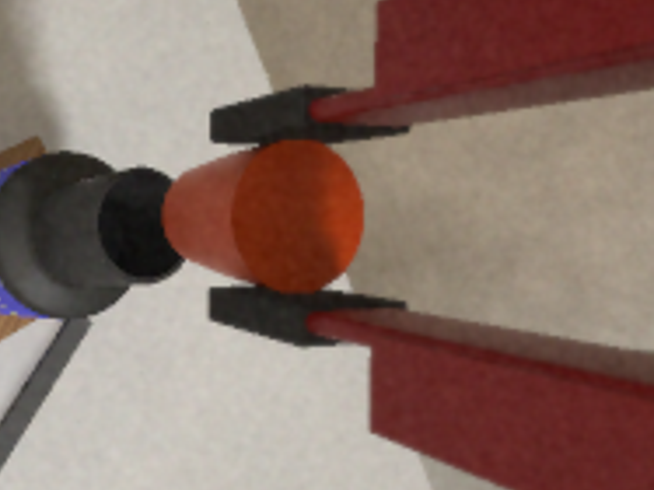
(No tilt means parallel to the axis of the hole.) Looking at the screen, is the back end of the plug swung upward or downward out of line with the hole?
downward

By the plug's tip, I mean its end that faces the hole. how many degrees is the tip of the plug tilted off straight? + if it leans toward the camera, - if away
-9°

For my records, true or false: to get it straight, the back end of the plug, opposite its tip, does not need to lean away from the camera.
False

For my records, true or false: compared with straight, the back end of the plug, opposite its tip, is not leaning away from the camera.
True
